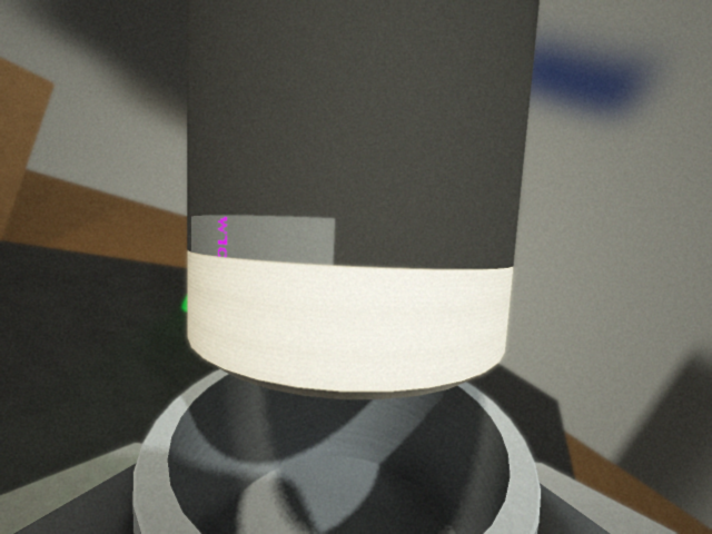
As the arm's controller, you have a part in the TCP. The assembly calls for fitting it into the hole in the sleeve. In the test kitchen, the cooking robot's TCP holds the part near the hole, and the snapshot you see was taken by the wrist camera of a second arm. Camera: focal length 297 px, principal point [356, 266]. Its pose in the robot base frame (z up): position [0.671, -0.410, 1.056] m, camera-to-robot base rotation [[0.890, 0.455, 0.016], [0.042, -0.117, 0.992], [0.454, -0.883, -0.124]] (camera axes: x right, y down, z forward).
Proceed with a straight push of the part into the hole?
Yes. It's lined up and straight, so slide it straight in.

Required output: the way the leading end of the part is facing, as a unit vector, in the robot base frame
[0.41, -0.03, -0.91]

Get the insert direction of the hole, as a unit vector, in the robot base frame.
[0.39, 0.00, -0.92]

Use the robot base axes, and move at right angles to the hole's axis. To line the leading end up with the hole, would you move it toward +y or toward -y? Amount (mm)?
+y, 0.6 mm

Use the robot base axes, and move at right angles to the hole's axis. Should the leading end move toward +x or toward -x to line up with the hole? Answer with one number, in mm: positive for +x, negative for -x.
0.1

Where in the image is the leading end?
[348, 330]

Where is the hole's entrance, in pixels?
[343, 408]

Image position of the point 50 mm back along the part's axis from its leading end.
[361, 53]

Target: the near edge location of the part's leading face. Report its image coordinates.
[343, 399]

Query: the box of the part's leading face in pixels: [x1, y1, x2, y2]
[203, 302, 489, 399]

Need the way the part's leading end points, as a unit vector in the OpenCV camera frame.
[-0.05, 0.99, 0.09]

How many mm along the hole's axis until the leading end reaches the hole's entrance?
16.5 mm

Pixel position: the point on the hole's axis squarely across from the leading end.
[348, 329]

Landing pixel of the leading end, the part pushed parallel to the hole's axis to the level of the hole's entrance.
[343, 410]
